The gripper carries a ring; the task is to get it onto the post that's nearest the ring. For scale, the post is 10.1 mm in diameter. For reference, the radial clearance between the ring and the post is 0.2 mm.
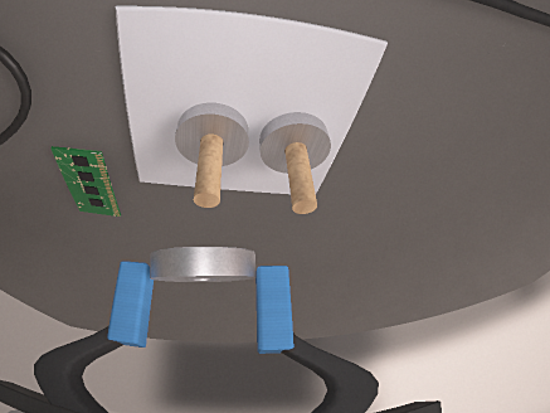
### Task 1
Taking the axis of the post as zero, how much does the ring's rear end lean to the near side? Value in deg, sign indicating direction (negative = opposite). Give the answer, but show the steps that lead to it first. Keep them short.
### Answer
If it were straight, the ring would be seen about 66° from end-on
It's seen about 82° from end-on
Its rear end leans 82 - 66 = 16° to the far side, so its leading end points to the near side
Answer: -16
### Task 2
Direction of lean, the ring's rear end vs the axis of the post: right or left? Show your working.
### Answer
Leading end at [202, 254]
10 mm back along its center line: [203, 285]
If it were straight, that would be at [200, 284]
The difference has a component of 2.8 px right
At about 3.25 px/mm, that's 2.8 / 3.25 = 0.9 mm
Its rear end leans asin(0.9 / 10) = 5° that way, so its leading end points left
Answer: Right
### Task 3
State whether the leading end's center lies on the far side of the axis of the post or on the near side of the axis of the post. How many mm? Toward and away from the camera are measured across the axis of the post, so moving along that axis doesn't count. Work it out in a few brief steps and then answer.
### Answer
Leading end at [202, 254], post at [206, 200]
Gap along the axis ≈ 25.3 mm
Pushed straight on, it lands at [207, 191]
Its miss has a component of 9.4 px to the near side
Scale that way ≈ 1.54 px/mm
Offset = 9.4 / 1.54 = 6.1 mm
Answer: Near side, 6.1 mm
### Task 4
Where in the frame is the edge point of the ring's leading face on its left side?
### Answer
[151, 254]
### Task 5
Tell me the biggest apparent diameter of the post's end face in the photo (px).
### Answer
26 px
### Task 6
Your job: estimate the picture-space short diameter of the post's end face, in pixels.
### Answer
15 px
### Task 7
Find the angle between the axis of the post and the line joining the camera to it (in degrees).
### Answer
56°
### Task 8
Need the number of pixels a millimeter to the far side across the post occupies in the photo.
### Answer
1.5
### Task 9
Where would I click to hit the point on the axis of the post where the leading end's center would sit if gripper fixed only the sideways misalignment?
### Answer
[202, 262]
